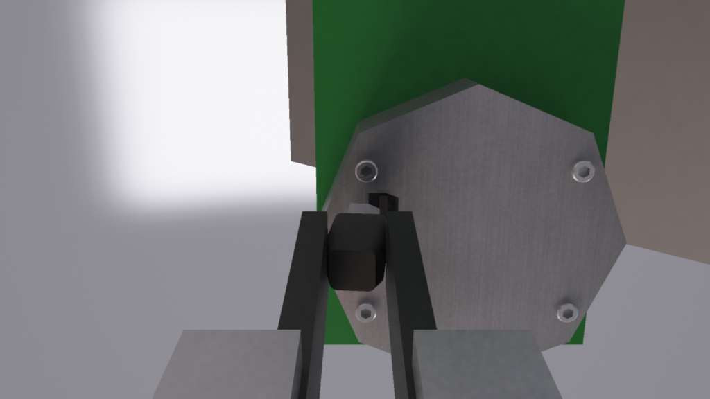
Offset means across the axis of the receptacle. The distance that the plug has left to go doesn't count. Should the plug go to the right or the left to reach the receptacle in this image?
The right

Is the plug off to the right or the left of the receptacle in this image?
The left

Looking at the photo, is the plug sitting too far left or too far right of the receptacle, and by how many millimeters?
Too far left, 5 mm

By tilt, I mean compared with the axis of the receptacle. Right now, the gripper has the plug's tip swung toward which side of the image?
Right

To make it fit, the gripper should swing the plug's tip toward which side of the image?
Left

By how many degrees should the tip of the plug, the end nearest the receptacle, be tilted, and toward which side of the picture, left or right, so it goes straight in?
6° to the left
